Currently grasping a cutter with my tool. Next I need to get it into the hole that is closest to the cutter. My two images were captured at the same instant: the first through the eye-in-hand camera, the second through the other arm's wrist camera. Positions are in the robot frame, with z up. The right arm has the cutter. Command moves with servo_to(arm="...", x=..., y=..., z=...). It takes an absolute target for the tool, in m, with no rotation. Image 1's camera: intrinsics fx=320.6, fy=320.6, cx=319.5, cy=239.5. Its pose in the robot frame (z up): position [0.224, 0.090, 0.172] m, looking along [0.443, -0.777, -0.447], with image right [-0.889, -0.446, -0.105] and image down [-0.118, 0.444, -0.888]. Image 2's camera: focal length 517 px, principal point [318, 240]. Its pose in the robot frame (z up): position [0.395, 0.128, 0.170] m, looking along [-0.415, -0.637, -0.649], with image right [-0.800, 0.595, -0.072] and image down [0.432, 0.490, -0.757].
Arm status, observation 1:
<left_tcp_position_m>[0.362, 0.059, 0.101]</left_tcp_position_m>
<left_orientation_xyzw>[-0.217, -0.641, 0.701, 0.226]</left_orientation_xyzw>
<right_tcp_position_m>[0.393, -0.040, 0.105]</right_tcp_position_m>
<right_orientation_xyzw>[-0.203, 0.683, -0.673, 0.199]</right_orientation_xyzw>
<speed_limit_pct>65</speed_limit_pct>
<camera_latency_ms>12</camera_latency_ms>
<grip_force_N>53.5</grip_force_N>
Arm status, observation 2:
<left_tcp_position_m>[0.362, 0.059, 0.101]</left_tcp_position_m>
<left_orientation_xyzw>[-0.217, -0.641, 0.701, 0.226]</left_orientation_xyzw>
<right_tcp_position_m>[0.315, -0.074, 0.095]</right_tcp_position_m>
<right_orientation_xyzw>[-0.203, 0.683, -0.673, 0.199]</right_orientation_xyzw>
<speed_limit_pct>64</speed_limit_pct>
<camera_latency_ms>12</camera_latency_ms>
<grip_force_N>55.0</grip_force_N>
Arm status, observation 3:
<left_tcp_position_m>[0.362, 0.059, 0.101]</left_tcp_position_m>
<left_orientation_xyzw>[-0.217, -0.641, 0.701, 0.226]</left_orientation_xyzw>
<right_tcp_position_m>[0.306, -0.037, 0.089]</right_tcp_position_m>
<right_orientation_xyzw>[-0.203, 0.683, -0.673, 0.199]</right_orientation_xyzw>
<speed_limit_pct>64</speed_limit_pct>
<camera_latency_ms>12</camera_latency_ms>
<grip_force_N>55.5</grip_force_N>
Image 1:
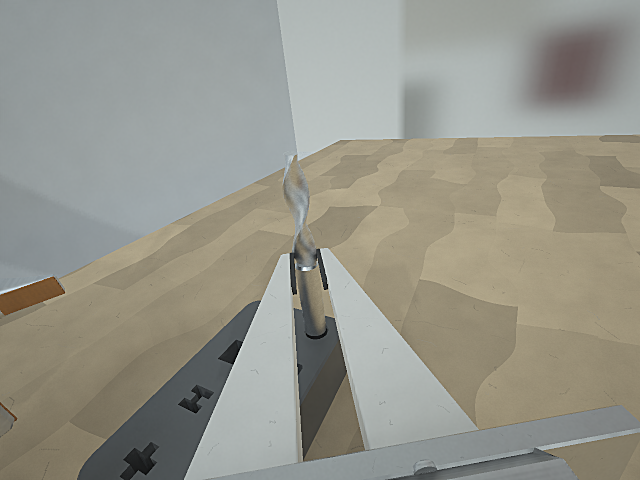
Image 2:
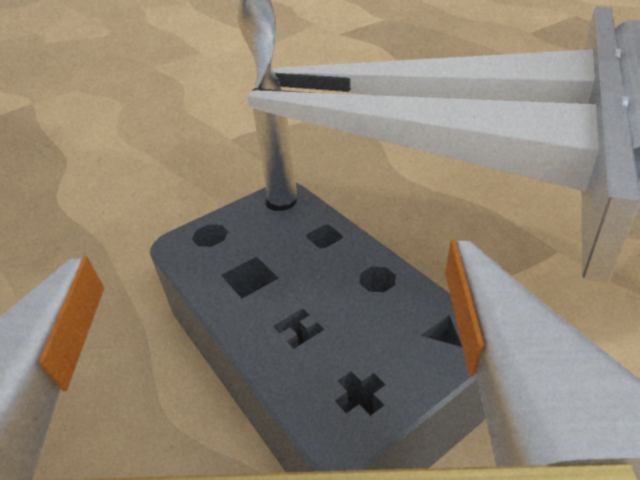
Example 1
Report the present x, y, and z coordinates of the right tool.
[0.306, -0.037, 0.089]
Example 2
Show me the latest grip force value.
55.5 N
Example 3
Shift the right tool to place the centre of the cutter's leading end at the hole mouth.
servo_to(arm="right", x=0.306, y=-0.038, z=0.087)
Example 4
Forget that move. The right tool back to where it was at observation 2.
servo_to(arm="right", x=0.315, y=-0.074, z=0.095)
